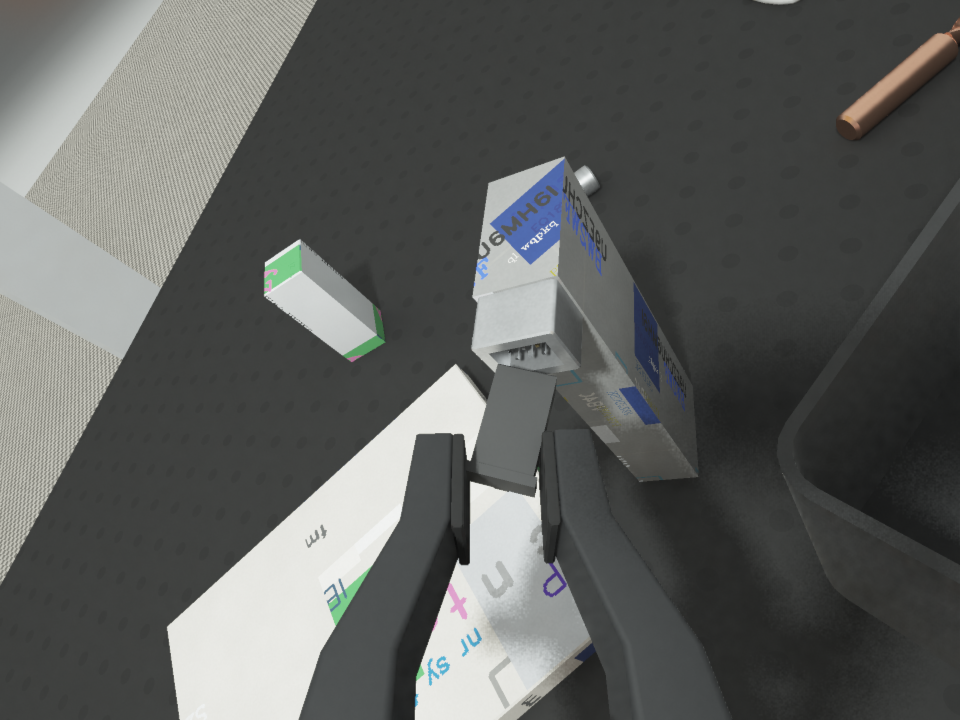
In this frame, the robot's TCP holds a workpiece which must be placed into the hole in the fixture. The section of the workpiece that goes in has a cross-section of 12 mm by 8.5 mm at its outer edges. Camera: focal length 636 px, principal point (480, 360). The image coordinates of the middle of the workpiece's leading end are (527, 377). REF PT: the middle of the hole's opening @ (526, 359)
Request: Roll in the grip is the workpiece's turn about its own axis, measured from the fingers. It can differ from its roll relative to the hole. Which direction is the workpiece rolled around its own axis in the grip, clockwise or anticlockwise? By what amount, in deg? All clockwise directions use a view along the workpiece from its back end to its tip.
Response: 2 degrees anticlockwise
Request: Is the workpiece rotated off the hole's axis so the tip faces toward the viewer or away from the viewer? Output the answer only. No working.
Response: toward
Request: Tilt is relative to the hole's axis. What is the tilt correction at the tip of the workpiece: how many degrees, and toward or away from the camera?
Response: 7° away from the camera
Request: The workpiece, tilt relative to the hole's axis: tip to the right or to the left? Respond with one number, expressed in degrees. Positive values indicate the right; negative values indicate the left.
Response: 9
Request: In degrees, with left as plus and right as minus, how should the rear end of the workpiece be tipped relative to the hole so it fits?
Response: -9°
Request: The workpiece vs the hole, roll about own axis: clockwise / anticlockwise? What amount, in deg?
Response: 27 degrees clockwise
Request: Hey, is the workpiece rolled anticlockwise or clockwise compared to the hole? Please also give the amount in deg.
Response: 27 degrees clockwise
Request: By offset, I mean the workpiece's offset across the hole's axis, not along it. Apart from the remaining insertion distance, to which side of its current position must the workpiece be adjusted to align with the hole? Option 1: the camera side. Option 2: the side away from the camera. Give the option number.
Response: 1
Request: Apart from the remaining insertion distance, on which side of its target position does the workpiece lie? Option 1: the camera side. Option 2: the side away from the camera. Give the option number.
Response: 2
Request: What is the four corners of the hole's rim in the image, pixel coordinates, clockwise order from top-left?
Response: (488, 353), (545, 342), (564, 364), (509, 374)
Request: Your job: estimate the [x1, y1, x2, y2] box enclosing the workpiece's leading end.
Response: [497, 362, 557, 391]
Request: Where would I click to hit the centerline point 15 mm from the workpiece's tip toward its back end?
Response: (509, 447)
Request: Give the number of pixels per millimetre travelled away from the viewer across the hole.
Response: 2.6
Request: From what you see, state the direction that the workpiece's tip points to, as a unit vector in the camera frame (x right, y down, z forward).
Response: [0.26, -0.89, 0.37]
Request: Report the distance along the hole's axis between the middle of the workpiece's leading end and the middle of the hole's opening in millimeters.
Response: 1.5 mm
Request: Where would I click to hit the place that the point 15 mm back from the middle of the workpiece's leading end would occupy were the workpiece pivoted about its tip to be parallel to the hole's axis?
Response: (521, 445)
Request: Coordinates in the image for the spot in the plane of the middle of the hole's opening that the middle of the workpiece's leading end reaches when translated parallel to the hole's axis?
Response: (528, 371)
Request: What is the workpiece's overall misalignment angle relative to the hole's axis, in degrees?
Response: 12
